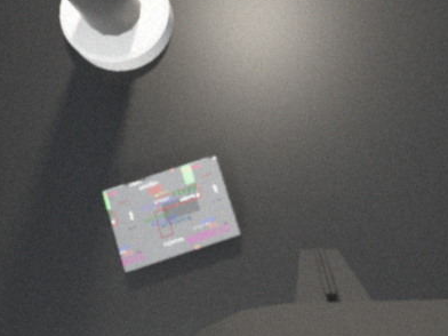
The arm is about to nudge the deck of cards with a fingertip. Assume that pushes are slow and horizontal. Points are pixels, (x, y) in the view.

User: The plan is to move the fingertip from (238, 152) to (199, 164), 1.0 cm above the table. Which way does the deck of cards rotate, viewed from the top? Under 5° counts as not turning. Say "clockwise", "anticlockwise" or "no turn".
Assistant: anticlockwise
